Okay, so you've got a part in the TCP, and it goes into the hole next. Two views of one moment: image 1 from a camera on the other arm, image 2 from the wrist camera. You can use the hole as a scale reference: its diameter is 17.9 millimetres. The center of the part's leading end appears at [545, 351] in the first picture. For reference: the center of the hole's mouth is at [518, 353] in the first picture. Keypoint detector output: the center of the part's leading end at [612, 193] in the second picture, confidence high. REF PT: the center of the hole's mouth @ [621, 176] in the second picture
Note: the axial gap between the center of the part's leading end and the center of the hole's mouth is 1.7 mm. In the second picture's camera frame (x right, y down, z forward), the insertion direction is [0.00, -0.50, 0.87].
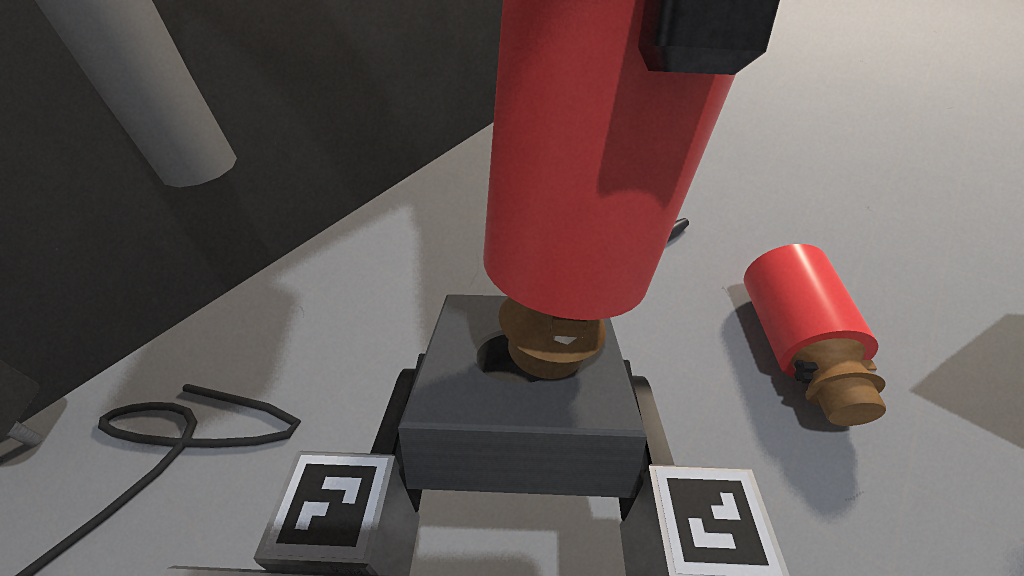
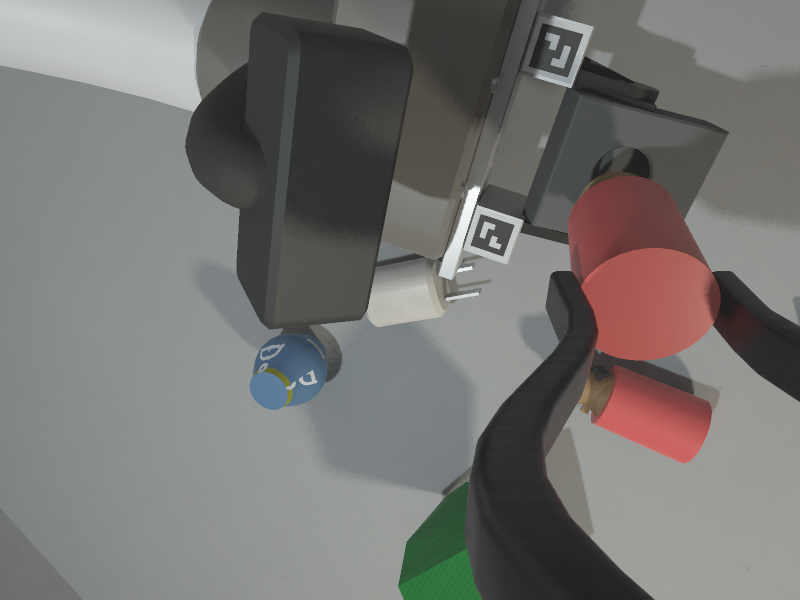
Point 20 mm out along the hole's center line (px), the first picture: [520, 267]
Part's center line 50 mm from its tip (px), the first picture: [604, 95]
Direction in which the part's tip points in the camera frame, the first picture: [-0.12, 0.79, 0.60]
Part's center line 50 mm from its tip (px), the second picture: [636, 277]
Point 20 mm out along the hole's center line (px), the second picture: [645, 198]
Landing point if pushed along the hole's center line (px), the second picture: [610, 192]
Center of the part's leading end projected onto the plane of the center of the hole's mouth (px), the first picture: [544, 357]
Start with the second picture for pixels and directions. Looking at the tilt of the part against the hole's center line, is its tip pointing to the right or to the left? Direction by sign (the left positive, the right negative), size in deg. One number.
-10.8
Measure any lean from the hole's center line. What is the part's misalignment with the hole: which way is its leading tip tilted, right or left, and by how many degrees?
Right, 10.8 degrees
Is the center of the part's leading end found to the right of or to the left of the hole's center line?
Left
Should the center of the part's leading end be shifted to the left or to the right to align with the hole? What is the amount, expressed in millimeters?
Right, 2.4 mm
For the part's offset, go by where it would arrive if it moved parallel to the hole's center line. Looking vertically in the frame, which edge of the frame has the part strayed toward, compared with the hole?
The bottom edge
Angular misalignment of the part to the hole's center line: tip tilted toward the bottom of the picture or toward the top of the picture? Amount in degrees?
Up, 4.4°
